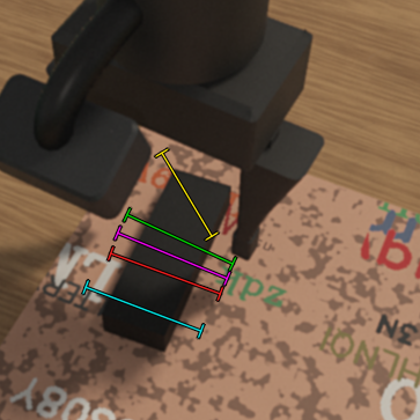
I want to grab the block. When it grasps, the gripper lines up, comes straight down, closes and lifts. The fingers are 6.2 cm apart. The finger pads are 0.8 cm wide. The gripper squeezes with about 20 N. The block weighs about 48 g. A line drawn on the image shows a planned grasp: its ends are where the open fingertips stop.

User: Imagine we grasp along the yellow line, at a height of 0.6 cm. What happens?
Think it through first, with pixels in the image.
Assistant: Open fingertips: (161, 152) and (211, 236)
Way in: a finger hits the block at (204, 229).
Answer: A finger hits the block on the way in.
